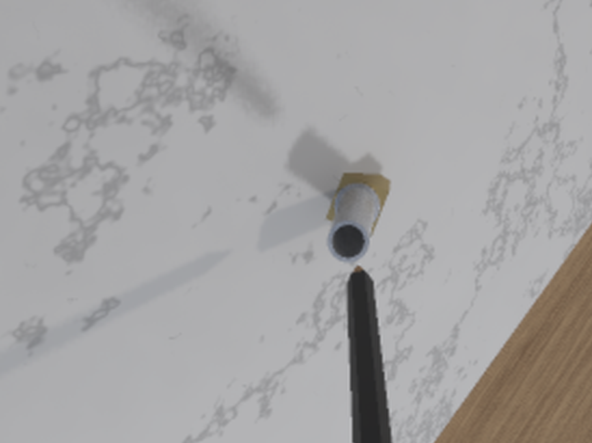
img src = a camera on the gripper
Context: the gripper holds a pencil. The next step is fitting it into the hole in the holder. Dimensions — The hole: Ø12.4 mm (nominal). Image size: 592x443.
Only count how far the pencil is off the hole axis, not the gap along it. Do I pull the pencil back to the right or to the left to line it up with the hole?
left

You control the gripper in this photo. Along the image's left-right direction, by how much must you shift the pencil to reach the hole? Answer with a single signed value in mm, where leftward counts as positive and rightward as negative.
+5 mm

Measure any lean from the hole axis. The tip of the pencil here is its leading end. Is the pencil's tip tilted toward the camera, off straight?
Yes.
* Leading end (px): x=358, y=265
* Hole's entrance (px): x=348, y=241
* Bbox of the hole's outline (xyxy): [331, 224, 364, 257]
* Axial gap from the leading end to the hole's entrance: 18 mm
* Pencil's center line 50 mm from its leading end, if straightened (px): x=343, y=340
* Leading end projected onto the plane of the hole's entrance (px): x=362, y=245
